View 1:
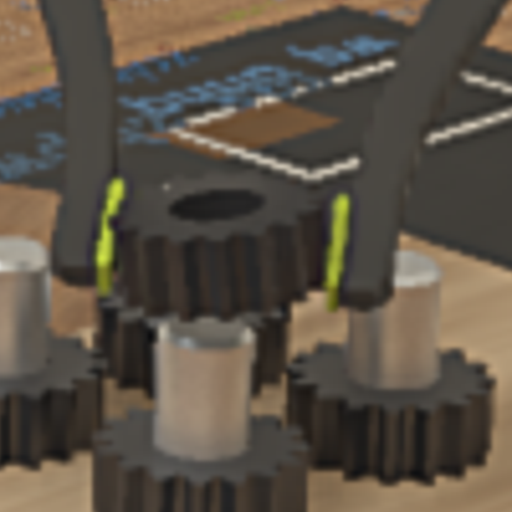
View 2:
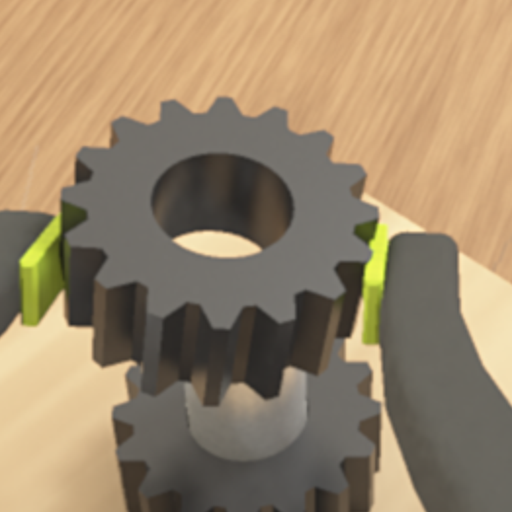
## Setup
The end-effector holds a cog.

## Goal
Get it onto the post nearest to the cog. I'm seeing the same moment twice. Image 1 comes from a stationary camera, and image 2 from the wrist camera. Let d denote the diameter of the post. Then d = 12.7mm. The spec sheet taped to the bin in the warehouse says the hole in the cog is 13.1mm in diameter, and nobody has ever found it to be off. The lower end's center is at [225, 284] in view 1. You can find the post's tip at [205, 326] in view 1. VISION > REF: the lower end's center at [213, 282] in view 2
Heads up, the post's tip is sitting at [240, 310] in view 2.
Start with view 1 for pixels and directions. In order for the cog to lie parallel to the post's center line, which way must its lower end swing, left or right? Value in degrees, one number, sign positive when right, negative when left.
-8
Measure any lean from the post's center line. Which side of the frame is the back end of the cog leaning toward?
Left
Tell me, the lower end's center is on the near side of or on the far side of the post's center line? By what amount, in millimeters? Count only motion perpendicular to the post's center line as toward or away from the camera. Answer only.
1.2 mm to the far side
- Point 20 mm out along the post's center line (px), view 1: [211, 185]
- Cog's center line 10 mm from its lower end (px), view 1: [217, 213]
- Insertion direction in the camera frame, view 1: [0.00, 0.96, 0.29]
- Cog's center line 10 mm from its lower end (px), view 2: [222, 211]
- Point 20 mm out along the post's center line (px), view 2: [230, 167]
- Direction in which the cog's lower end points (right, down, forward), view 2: [-0.17, 0.73, 0.66]
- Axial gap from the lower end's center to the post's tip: 5.7 mm
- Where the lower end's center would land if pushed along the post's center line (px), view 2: [216, 320]
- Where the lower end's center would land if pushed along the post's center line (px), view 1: [223, 324]
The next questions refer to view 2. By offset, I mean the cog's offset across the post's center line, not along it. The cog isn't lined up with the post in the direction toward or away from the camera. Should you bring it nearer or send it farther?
Farther
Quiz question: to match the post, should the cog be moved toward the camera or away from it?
Away from it
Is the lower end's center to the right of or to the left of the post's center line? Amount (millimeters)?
2.5 mm left
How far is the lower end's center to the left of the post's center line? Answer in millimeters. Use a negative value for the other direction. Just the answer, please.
2.5
